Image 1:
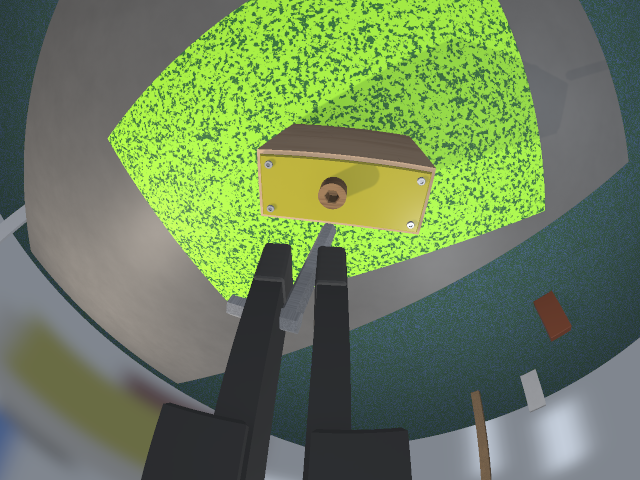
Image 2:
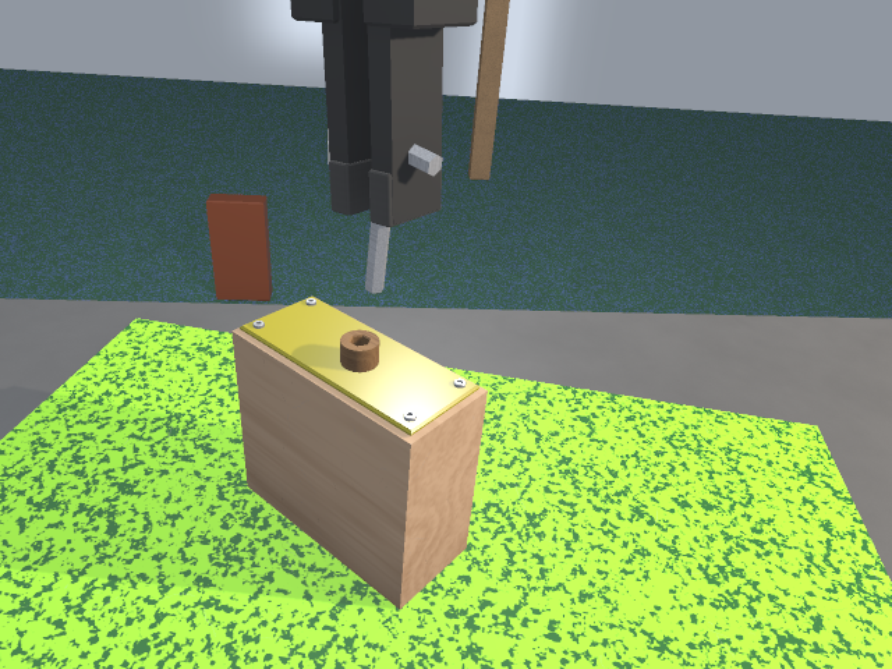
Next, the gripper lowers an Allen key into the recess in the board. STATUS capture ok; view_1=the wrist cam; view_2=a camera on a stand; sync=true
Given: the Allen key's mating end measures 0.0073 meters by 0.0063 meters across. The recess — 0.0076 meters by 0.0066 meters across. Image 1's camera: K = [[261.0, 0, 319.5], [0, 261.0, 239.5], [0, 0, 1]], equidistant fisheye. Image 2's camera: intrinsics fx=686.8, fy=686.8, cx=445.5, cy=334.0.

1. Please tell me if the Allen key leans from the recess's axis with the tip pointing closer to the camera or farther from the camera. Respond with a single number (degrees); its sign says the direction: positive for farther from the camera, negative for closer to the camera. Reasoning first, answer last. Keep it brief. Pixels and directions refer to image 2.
If it were straight, the Allen key would be seen about 62° from end-on
It's seen about 56° from end-on
Its back end leans 62 - 56 = 6° closer to the camera, so its tip points farther from the camera
=> 6
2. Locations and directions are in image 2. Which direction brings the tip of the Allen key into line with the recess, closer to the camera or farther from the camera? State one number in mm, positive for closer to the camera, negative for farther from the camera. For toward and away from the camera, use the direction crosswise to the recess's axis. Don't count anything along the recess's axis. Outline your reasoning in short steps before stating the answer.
Image 2: tip at (374, 289), recess at (360, 340)
Image 1: tip at (329, 228), recess at (332, 196)
Let g be the gap along the axis, d the offset away from image 2's camera, and s the offset to the right in image 2
s ≈ 4.9 mm
In image 2 it looks 19.2 mm out along the axis: 0.84 g + 0.54 d - 0.01 s = 19.2
In image 1 it looks 2.3 mm across the axis (right is positive): 0.8 d - 0.61 s = 2.3
Solving: g = 18.7 mm, d = 6.6 mm
=> 6.6
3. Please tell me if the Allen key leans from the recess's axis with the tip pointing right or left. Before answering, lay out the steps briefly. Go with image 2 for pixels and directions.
Tip at (374, 289)
20 mm back along its center line: (378, 242)
If it were straight, that would be at (375, 240)
The difference has a component of 3.4 px right
At about 2.8 px/mm, that's 3.4 / 2.8 = 1.2 mm
Its back end leans asin(1.2 / 20) = 3° that way, so its tip points left
=> Left
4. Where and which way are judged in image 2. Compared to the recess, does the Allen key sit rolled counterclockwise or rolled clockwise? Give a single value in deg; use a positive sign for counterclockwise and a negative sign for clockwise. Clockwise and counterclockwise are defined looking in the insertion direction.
1
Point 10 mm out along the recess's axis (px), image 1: (330, 205)
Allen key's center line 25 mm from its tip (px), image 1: (315, 259)
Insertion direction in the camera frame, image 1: [0.14, -0.56, 0.81]
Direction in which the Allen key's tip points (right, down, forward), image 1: [0.25, -0.52, 0.81]
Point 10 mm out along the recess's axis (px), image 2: (360, 317)
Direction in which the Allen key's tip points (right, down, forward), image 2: [-0.15, 0.79, 0.60]
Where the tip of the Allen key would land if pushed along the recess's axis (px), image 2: (373, 331)
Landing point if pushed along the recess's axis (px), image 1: (333, 210)
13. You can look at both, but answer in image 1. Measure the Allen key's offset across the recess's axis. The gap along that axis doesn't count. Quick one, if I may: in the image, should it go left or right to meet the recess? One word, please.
left
